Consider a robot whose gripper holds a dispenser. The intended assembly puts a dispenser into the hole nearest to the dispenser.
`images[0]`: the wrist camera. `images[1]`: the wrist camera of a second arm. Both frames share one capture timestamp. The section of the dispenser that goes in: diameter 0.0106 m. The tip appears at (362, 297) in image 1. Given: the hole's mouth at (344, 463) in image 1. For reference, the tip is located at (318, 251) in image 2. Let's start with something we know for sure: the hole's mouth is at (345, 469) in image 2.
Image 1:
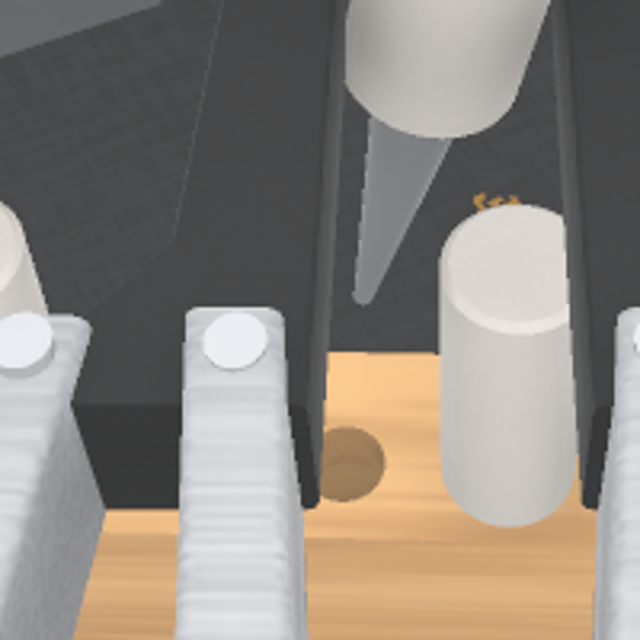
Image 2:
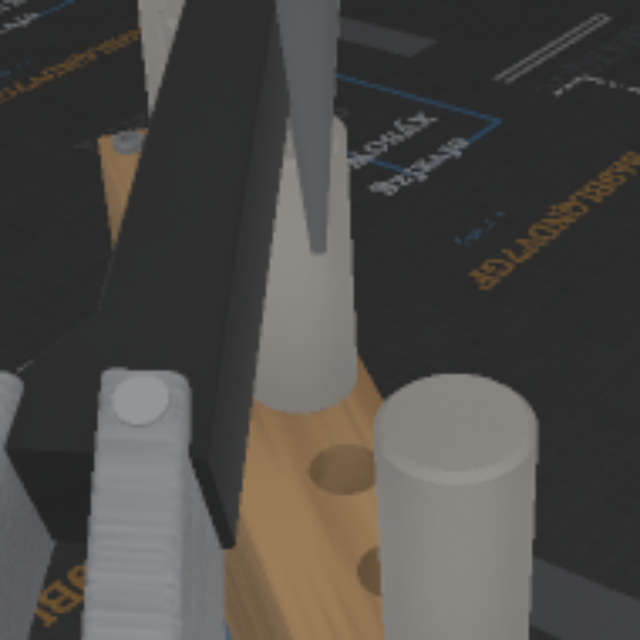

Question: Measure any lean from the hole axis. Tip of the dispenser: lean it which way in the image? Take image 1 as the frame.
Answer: Right
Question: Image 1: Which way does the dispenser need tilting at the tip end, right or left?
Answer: Right
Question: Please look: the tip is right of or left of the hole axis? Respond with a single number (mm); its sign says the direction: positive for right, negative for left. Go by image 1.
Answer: 4
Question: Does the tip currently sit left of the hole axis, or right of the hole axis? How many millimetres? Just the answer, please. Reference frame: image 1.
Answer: right, 4 mm
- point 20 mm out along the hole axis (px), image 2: (339, 368)
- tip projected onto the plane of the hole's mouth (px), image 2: (331, 454)
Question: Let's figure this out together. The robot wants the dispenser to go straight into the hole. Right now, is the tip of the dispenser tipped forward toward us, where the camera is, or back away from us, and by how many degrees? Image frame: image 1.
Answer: Back away from us, 4.5 degrees.
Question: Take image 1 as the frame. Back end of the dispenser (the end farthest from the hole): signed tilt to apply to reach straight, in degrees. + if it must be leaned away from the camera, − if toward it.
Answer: 4.5°
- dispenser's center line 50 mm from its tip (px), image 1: (440, 29)
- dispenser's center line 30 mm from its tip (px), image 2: (307, 41)
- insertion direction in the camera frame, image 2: [-0.02, 0.87, 0.49]
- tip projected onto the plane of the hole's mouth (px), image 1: (373, 458)
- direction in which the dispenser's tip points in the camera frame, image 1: [-0.19, 0.66, 0.73]
